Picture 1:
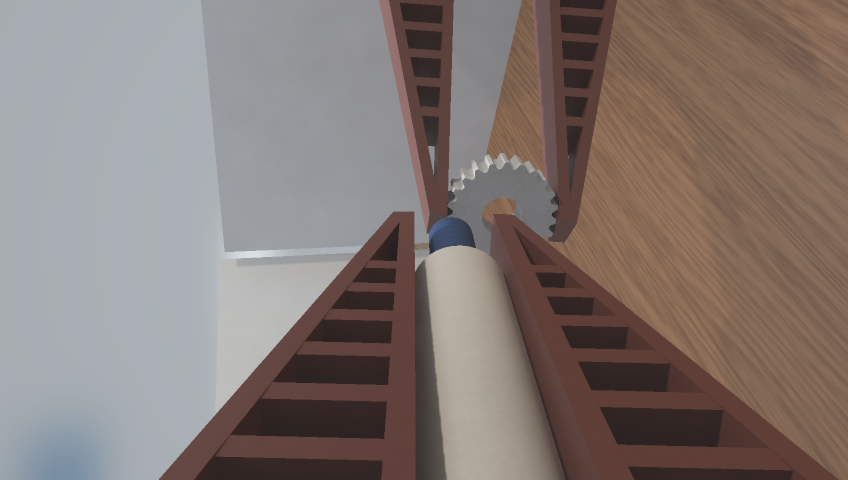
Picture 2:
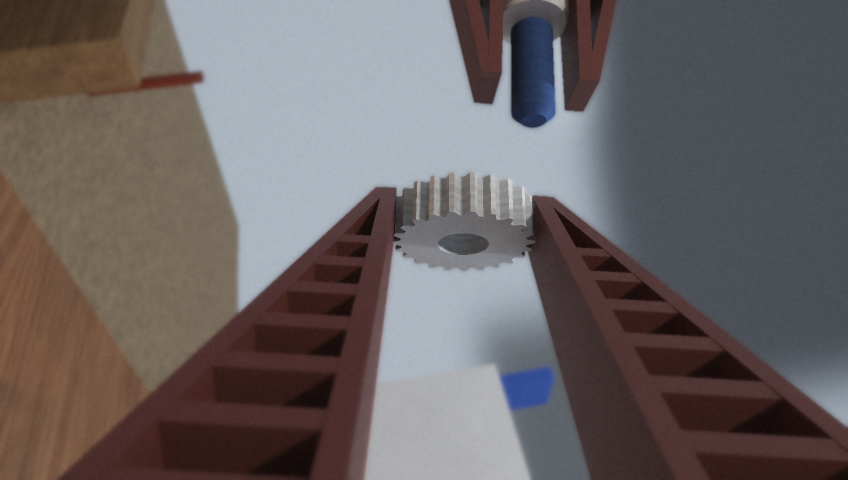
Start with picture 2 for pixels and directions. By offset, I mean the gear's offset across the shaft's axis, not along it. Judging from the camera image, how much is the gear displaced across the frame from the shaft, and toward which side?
14 mm toward the left

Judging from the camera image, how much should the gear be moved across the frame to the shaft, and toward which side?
14 mm toward the right

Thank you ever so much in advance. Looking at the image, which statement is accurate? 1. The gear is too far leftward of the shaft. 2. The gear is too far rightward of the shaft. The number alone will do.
1

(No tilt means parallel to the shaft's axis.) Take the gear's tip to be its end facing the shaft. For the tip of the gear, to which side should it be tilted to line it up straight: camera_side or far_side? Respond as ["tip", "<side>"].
["tip", "camera_side"]

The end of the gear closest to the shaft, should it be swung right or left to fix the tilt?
It should be swung right.
